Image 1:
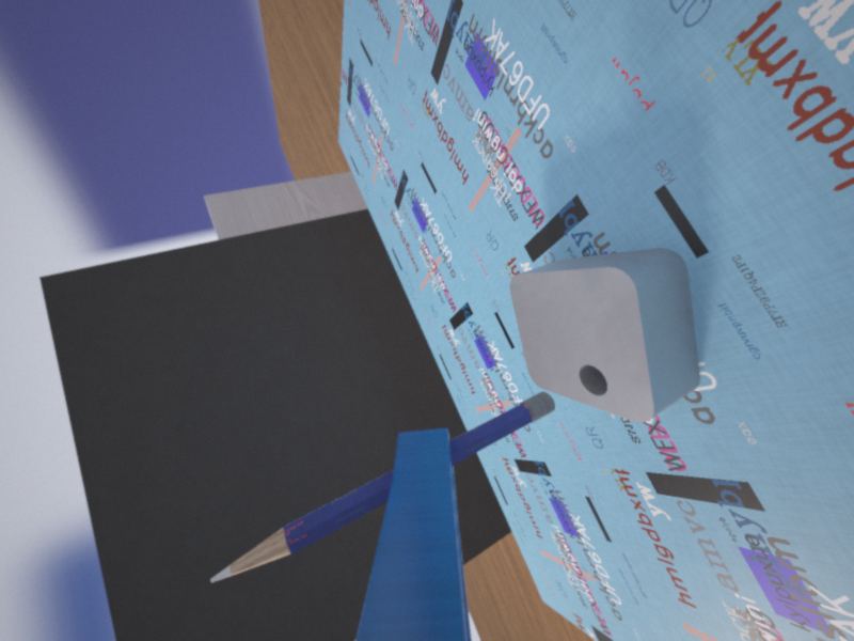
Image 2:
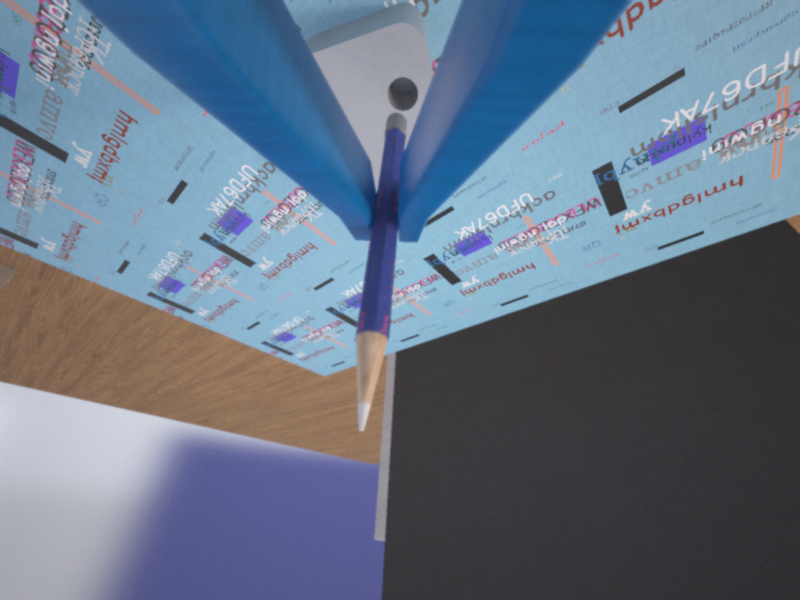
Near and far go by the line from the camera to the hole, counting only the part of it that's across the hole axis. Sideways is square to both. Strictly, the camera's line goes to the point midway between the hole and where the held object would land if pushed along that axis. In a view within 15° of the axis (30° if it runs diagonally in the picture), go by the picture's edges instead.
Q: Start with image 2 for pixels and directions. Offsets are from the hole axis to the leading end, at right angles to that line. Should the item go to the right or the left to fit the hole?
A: It should go to the right.
